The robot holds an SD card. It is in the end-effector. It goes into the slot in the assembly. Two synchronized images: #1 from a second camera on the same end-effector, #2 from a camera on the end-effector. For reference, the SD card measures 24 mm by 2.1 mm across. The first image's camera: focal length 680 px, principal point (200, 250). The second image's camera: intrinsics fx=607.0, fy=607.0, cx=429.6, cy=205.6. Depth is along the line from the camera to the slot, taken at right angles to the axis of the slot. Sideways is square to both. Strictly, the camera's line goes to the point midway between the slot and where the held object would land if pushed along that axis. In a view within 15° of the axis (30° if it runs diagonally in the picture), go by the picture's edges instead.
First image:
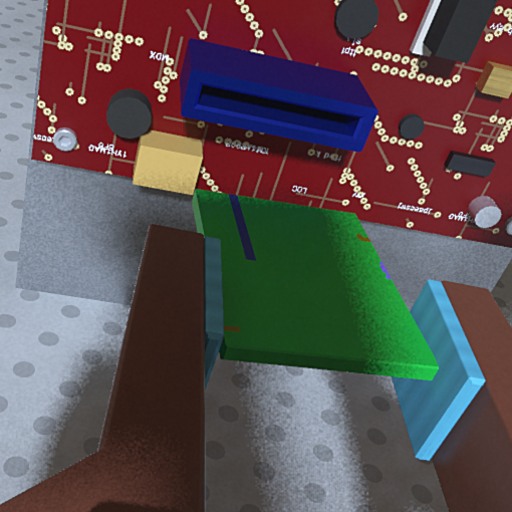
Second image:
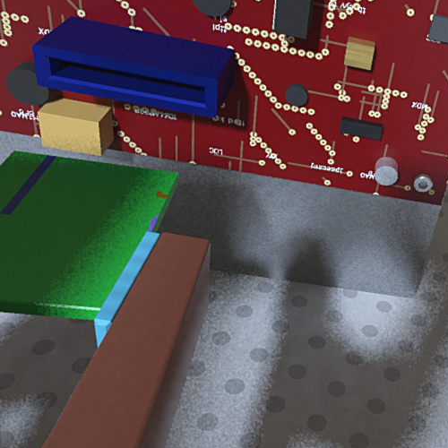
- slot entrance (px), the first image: (280, 112)
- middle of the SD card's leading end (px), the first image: (274, 206)
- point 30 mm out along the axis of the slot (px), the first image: (314, 221)
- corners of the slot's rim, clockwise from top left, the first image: (202, 86), (360, 119), (353, 137), (197, 105)
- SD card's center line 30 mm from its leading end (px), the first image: (328, 351)
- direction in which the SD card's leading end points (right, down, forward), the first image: [-0.10, -0.57, 0.82]
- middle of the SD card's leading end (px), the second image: (99, 166)
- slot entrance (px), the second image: (127, 82)
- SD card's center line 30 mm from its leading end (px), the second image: (13, 295)
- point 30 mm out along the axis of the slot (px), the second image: (43, 179)
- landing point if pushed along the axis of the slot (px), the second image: (130, 125)
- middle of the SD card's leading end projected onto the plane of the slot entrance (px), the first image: (264, 161)
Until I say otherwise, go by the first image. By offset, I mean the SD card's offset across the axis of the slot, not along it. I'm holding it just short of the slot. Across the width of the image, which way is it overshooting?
To the left.
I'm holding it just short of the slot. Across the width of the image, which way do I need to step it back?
To the right.
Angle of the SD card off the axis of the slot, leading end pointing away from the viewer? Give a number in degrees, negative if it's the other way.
0
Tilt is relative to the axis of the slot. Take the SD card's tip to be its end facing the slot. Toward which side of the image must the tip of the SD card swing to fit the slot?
Right
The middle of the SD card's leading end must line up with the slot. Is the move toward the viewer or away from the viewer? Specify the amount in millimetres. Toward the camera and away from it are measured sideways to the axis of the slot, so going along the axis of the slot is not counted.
toward, 7.3 mm
